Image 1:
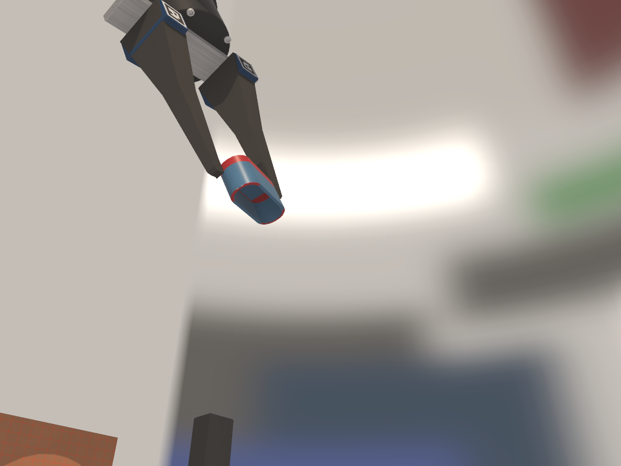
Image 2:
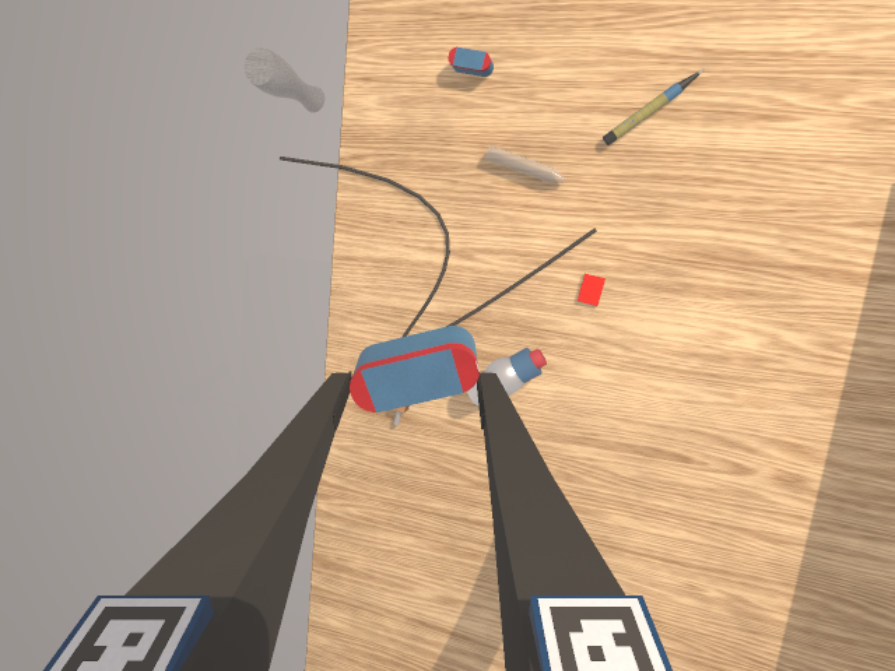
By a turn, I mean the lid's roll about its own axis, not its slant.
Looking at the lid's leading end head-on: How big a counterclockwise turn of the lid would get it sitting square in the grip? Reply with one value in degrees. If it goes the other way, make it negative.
14.7
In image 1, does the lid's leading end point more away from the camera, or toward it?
toward
